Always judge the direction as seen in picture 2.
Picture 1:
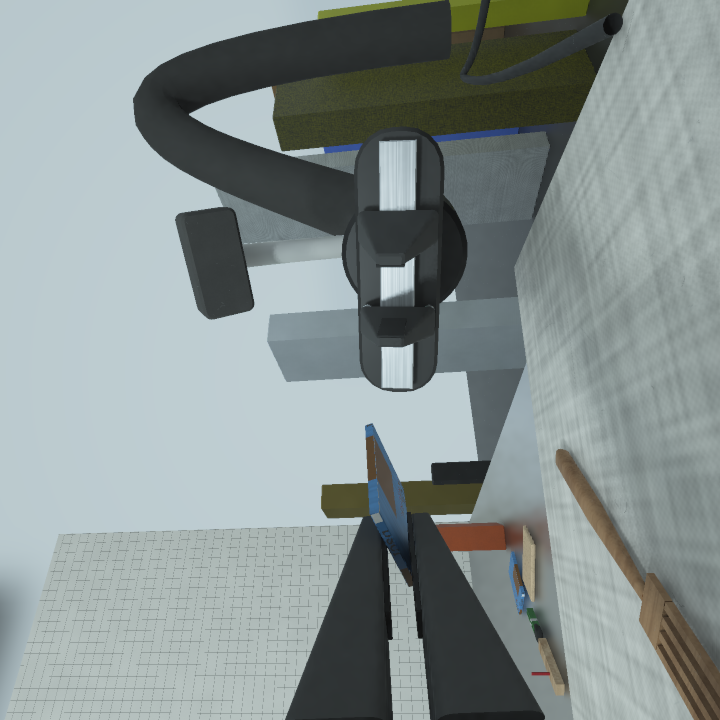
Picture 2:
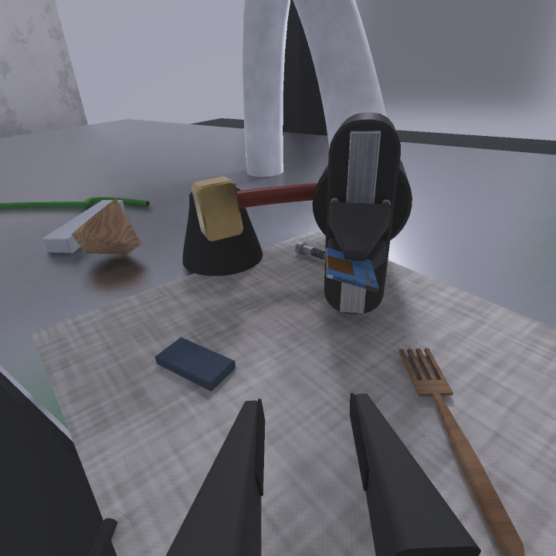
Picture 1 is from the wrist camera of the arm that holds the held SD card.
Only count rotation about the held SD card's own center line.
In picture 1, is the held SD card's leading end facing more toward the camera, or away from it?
Away
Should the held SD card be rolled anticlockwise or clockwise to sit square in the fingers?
Anticlockwise
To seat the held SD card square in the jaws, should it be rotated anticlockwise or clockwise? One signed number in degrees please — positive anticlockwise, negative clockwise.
17
